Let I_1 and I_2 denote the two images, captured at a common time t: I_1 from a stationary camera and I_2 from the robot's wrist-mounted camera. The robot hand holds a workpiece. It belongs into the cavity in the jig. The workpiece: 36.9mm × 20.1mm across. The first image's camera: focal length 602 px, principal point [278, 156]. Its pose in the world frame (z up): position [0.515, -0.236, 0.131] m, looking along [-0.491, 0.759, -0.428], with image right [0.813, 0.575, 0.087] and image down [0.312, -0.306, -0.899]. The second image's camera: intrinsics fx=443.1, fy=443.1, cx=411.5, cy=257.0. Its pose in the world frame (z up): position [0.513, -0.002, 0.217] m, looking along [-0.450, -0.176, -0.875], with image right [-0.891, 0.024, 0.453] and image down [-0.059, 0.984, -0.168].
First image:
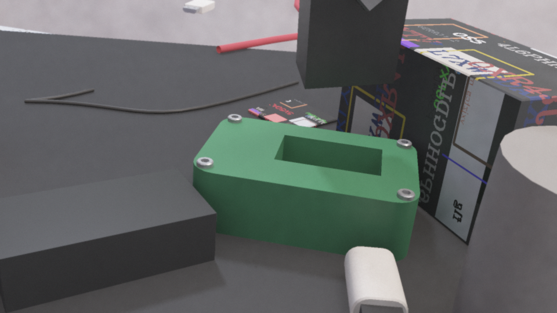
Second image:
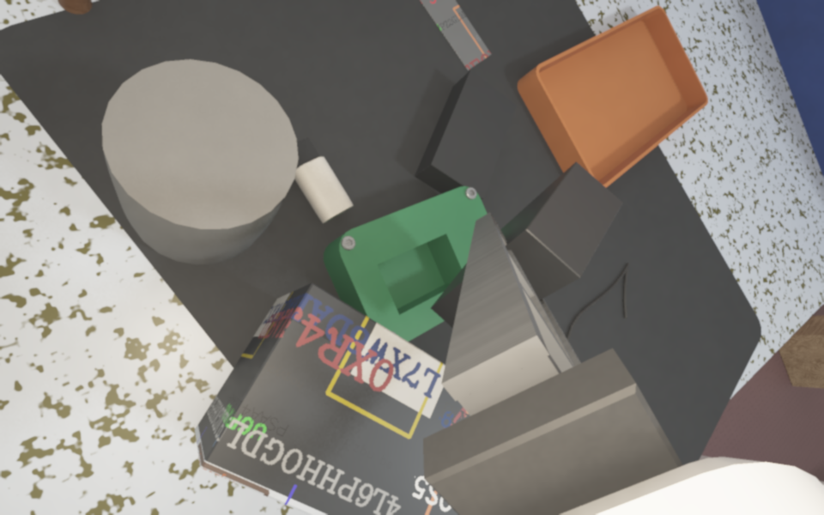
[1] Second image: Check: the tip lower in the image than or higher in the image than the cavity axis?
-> lower

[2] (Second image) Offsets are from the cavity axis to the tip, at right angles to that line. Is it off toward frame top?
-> No

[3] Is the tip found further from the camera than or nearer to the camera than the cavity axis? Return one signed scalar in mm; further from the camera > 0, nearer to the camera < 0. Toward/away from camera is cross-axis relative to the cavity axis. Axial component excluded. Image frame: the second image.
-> +3

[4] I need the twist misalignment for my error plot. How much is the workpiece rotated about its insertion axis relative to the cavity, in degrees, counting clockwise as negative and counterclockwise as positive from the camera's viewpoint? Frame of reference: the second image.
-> 20°

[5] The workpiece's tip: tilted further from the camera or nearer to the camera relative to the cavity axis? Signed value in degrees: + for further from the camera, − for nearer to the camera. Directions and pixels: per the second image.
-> +3

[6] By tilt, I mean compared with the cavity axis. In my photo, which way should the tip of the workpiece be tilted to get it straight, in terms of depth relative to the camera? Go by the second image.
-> Toward the camera

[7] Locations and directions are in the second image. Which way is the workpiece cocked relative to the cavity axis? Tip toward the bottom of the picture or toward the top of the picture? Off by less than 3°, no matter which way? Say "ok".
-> down
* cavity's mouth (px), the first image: [330, 154]
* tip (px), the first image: [343, 73]
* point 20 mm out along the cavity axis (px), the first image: [336, 109]
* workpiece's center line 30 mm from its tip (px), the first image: [351, 7]
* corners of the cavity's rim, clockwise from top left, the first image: [284, 134], [382, 149], [381, 176], [274, 159]
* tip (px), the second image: [470, 294]
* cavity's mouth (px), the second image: [423, 272]
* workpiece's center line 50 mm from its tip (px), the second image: [537, 245]
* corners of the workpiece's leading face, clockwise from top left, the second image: [474, 252], [507, 282], [466, 340], [430, 308]
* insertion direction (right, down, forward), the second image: [-0.45, 0.17, 0.88]
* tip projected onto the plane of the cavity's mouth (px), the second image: [435, 300]
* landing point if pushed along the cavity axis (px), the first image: [334, 140]
